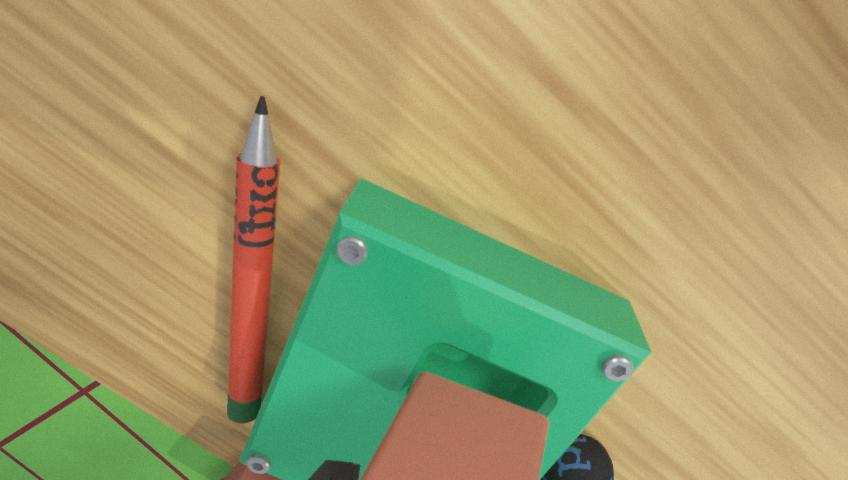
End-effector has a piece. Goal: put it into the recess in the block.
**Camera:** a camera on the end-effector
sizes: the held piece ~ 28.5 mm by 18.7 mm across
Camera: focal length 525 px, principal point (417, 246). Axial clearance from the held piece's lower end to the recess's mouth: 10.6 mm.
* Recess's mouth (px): (475, 400)
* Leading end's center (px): (474, 424)
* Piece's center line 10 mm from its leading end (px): (461, 459)
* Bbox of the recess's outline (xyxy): [401, 345, 554, 449]
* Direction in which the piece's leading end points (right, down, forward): [0.34, -0.41, 0.85]
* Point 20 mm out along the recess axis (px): (473, 471)
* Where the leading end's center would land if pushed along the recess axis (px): (475, 389)
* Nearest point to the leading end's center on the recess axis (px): (474, 435)

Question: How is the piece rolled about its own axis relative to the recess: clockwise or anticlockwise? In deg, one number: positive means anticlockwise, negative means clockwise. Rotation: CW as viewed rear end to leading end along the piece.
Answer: 15

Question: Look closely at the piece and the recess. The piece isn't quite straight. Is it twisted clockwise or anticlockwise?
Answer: anticlockwise

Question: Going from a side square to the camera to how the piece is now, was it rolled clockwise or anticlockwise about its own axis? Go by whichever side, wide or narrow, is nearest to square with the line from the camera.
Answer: Anticlockwise

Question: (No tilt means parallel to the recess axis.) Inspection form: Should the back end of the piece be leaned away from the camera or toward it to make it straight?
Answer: The back end should be leaned 2° away from the camera.

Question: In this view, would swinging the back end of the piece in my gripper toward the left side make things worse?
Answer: Yes

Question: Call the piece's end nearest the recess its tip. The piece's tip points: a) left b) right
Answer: b

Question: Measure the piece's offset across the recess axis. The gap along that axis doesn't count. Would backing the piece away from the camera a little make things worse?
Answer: No

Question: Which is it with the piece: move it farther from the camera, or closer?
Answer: Move it farther from the camera, 3 mm.
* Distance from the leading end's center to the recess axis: 3 mm
